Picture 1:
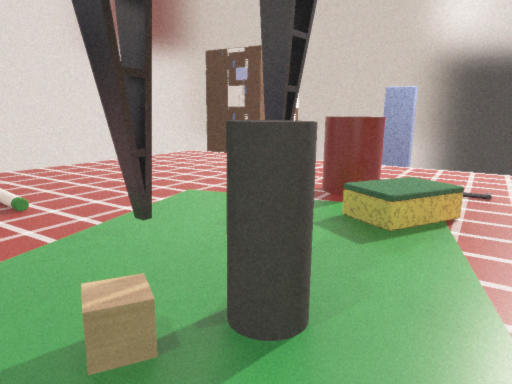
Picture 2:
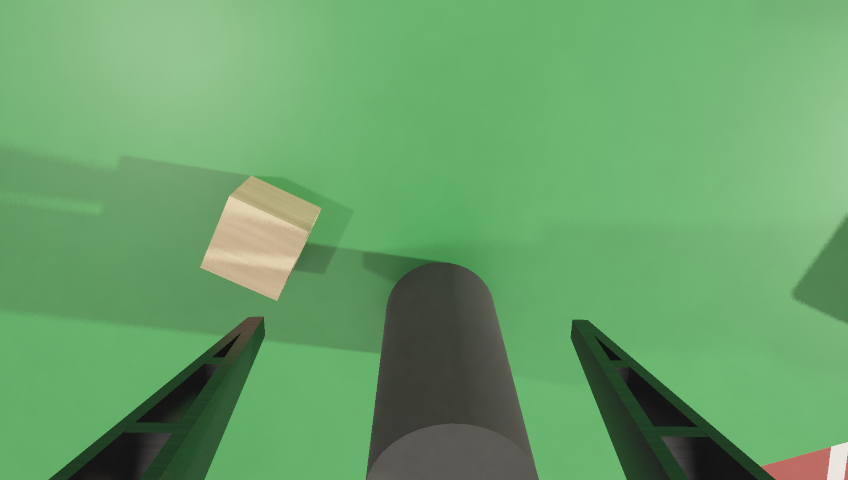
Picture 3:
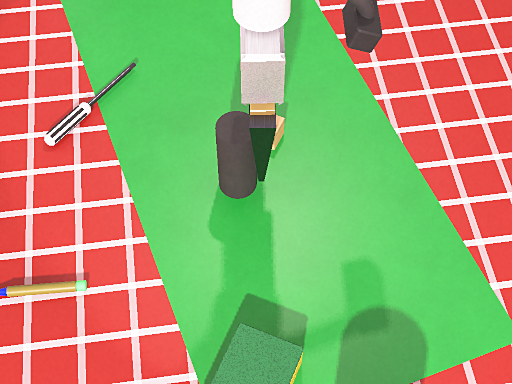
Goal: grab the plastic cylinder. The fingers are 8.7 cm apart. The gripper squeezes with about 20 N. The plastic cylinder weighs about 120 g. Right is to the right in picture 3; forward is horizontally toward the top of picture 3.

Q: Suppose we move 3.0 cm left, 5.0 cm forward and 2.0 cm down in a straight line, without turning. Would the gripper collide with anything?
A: Yes
